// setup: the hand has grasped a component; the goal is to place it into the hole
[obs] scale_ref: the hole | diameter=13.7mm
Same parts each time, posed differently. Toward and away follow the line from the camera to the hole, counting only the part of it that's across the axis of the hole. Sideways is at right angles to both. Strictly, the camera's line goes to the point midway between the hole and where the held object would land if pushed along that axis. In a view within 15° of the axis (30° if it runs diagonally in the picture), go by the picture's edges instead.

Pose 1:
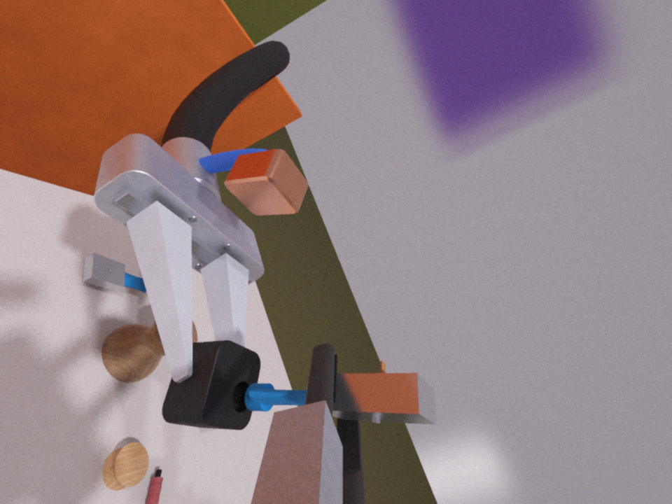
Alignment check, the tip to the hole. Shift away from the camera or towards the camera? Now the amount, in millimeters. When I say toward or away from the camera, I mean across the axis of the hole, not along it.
0.0 mm
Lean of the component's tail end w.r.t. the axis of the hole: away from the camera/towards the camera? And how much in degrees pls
Away, 0.3 degrees
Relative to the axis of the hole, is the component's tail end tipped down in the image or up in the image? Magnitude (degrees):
Down, 0.3 degrees
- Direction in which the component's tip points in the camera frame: [-0.91, 0.15, 0.38]

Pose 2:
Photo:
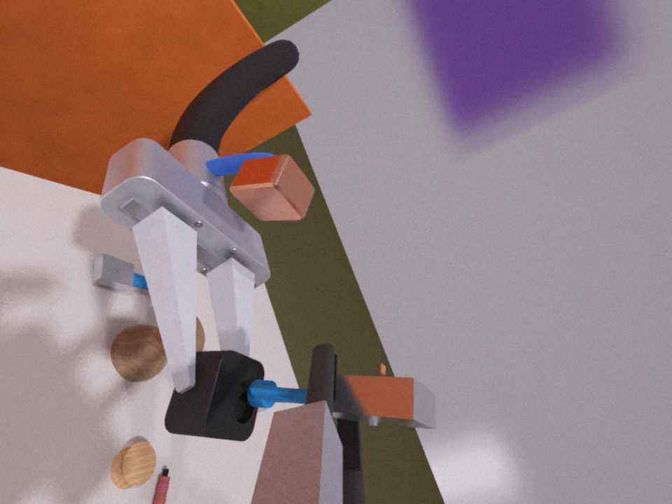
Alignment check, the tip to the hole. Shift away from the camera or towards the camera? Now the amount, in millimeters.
Towards, 1.4 mm
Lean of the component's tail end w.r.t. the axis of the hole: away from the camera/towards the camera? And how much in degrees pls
Towards, 1.6 degrees
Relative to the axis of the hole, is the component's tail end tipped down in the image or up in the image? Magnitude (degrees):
Down, 1.6 degrees
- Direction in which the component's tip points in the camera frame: [-0.89, 0.13, 0.44]

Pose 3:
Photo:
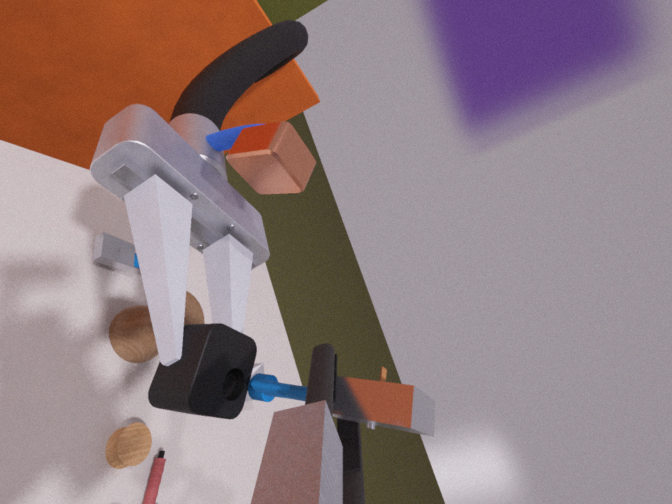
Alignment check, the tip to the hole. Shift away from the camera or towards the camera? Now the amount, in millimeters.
Towards, 15.0 mm
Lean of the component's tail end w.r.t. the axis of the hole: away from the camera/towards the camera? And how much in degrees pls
Towards, 1.6 degrees
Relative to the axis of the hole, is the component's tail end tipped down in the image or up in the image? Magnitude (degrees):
Down, 3.3 degrees
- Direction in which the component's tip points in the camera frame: [-0.88, 0.07, 0.48]

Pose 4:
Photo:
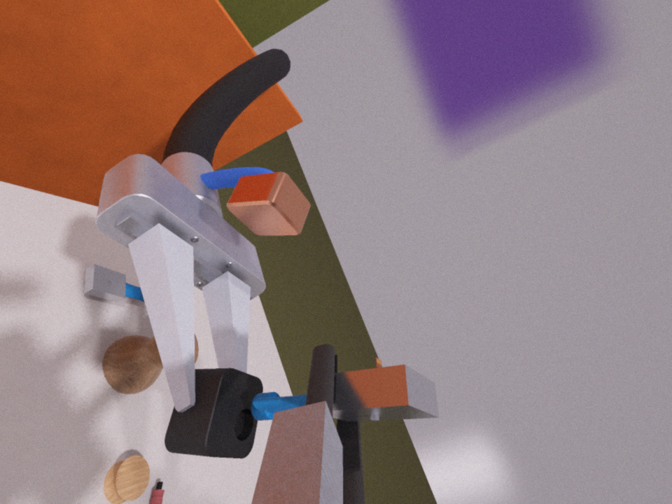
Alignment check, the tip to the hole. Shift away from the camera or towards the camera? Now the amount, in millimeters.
Towards, 0.3 mm
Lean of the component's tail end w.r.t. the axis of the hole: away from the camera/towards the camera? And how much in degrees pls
Towards, 7.1 degrees
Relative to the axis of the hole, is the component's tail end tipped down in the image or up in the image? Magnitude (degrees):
Up, 4.2 degrees
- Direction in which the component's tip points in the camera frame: [-0.85, 0.27, 0.45]

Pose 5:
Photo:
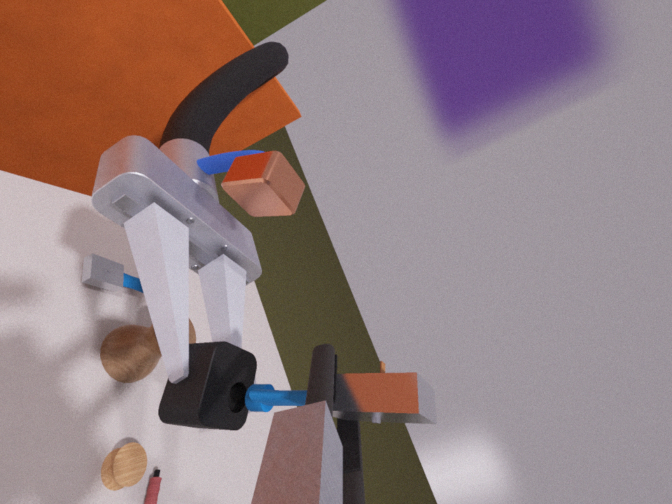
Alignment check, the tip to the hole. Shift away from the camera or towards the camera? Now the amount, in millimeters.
0.0 mm
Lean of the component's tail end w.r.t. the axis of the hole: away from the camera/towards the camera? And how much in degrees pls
0.0 degrees
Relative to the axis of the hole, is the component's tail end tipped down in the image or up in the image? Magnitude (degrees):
0.0 degrees
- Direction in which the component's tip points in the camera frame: [-0.91, 0.16, 0.39]

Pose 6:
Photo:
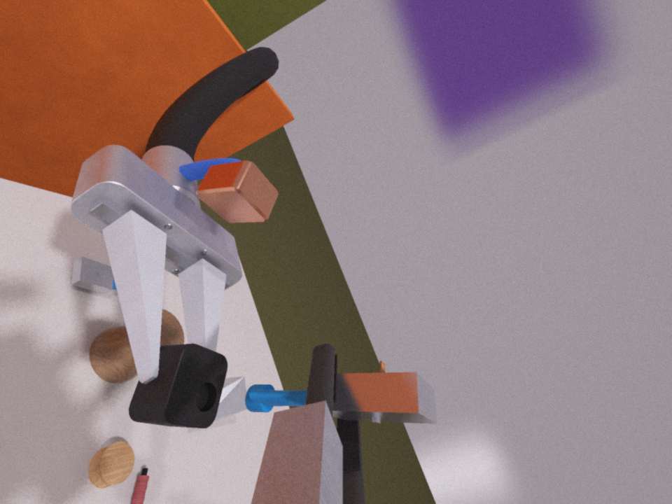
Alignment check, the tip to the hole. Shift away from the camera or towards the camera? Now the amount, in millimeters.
Away, 0.1 mm
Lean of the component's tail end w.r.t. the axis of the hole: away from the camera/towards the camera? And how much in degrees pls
Towards, 0.1 degrees
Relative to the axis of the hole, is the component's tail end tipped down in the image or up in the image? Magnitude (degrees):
Up, 0.2 degrees
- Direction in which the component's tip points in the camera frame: [-0.91, 0.16, 0.39]

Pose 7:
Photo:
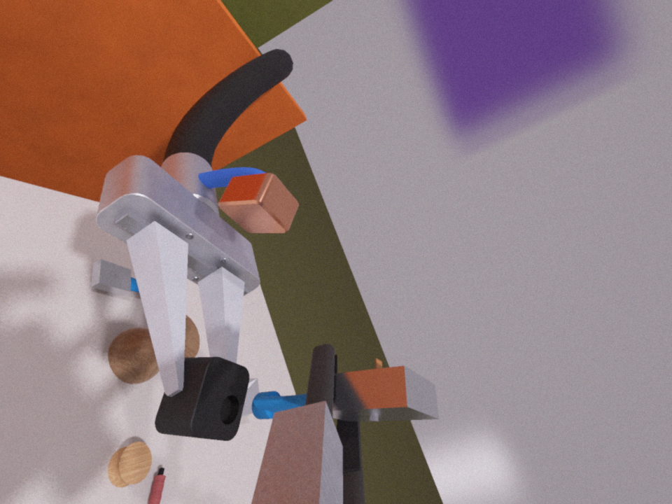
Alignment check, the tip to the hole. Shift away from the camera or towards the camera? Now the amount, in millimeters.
Away, 2.7 mm
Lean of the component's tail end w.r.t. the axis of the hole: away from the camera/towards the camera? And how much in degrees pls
Towards, 6.6 degrees
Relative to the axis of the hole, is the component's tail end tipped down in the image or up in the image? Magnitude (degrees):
Up, 4.7 degrees
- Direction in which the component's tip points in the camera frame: [-0.85, 0.27, 0.46]

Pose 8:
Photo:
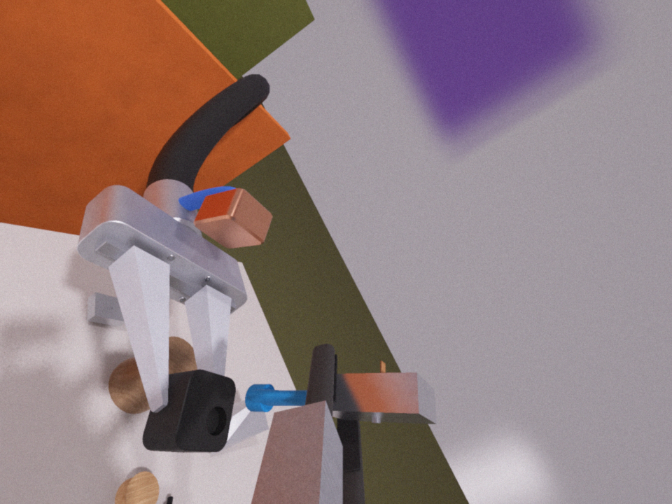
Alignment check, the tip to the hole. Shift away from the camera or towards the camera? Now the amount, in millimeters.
Away, 8.4 mm
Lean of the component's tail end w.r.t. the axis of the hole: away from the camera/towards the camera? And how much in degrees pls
Away, 3.8 degrees
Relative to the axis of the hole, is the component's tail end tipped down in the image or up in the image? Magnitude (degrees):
Down, 4.7 degrees
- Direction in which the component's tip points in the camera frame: [-0.91, 0.16, 0.39]
